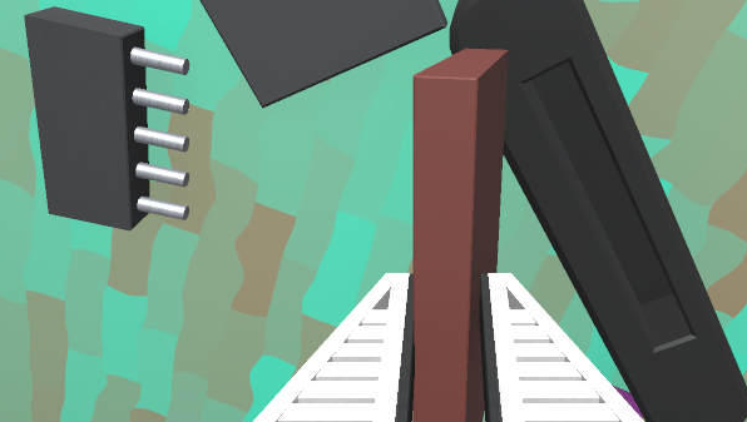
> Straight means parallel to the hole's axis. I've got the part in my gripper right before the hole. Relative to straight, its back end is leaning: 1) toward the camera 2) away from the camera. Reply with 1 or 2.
1
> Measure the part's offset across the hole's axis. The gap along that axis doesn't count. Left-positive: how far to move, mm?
-24 mm
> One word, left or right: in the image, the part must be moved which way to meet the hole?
right
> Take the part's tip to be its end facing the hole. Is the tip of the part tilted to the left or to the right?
The tip is tilted to the right.
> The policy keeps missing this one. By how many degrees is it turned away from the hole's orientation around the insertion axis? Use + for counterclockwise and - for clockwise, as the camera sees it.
-29.0°
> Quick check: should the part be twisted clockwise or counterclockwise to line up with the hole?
counterclockwise
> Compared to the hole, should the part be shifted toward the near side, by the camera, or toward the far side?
Toward the far side, 6 mm.
